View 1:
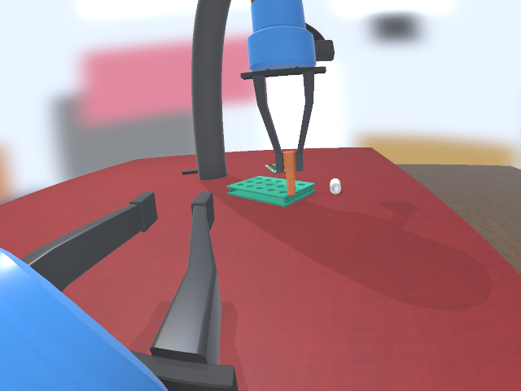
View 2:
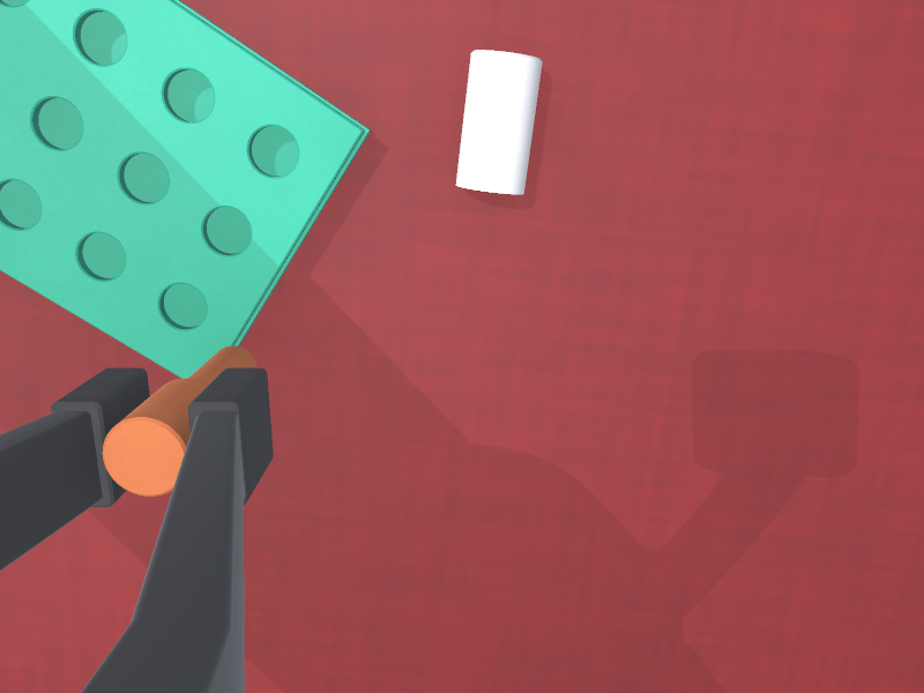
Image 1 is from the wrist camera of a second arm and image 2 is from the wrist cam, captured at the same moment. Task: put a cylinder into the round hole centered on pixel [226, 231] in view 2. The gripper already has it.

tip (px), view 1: [291, 194]
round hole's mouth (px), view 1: [292, 188]
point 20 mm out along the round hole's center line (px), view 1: [292, 174]
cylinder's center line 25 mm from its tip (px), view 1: [290, 175]
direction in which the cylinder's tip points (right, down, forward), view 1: [0.08, 0.96, 0.25]
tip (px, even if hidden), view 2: [236, 365]
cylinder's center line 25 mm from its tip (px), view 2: [202, 400]
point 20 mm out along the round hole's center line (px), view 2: [197, 244]
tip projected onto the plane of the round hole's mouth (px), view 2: [236, 365]
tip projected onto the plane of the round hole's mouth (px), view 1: [291, 194]
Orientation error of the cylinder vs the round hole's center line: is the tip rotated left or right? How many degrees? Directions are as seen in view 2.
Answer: 0°
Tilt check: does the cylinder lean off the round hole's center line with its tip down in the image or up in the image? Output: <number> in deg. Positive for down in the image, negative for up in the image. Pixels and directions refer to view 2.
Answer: 0
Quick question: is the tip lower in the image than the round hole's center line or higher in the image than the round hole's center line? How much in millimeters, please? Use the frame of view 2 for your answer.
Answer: 32.4 mm lower
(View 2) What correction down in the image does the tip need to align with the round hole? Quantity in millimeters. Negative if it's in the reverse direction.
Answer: -32.4
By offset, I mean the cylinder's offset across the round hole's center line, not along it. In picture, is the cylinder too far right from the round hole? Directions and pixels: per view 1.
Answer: No
